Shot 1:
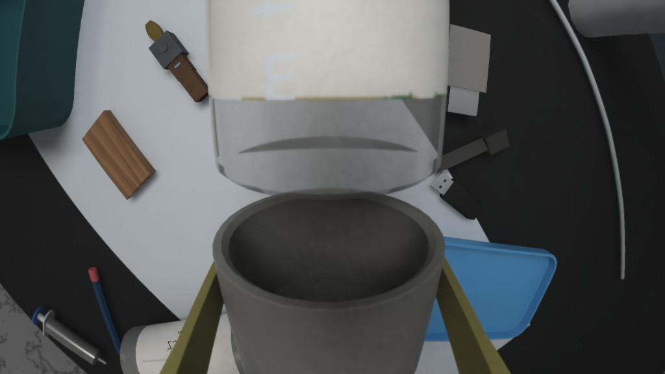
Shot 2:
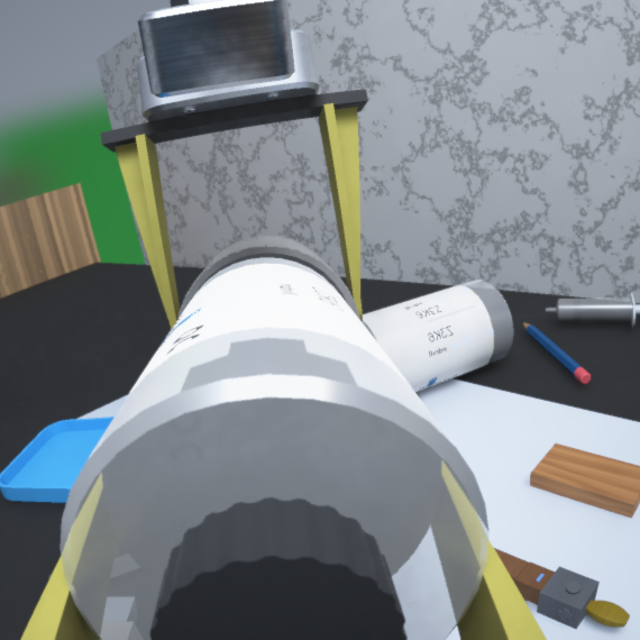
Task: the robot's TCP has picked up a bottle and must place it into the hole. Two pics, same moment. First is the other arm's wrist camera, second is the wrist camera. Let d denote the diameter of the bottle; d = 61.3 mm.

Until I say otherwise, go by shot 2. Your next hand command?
Shift the bottle 5.2 mm toward the bottom of the picture. Then guide it straight in.
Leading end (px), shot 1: x=328, y=158
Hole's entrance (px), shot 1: x=328, y=229
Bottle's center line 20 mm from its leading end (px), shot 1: x=327, y=85
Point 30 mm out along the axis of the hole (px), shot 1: x=327, y=138
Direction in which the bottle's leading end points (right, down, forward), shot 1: [0.00, 0.93, 0.37]
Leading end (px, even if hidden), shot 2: x=267, y=343
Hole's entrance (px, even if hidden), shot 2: x=268, y=339
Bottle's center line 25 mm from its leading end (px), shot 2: x=268, y=364
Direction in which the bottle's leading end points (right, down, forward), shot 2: [-0.02, -0.22, 0.98]
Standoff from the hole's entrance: 25.6 mm
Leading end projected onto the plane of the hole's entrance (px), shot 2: x=266, y=326
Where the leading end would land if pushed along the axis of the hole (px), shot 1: x=329, y=238
